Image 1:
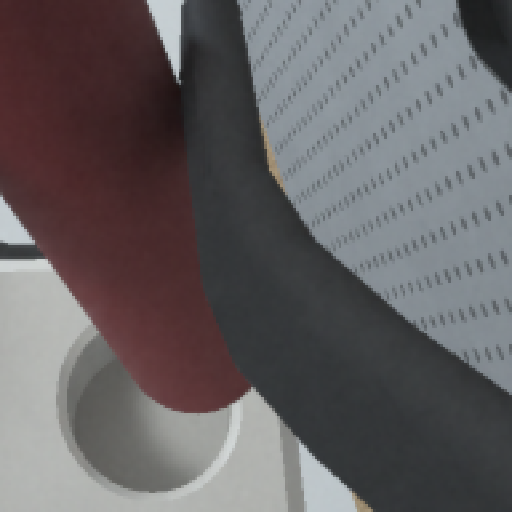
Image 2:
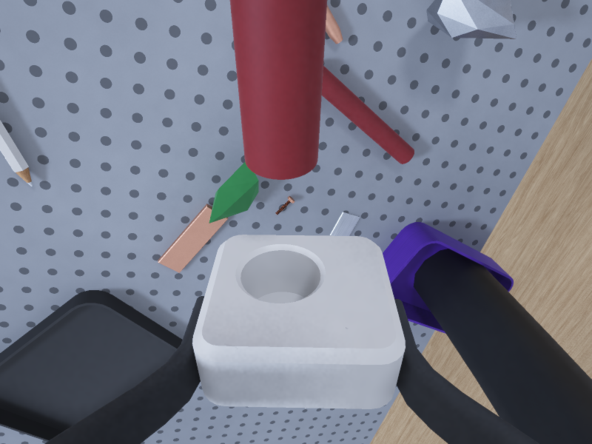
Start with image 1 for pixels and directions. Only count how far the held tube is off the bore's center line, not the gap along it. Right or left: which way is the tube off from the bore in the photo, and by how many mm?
Right, 5.2 mm

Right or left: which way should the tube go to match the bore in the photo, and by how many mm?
Left, 5.2 mm

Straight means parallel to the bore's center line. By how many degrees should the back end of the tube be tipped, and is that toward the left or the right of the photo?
9.6°, toward the right.

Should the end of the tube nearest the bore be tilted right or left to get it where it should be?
left
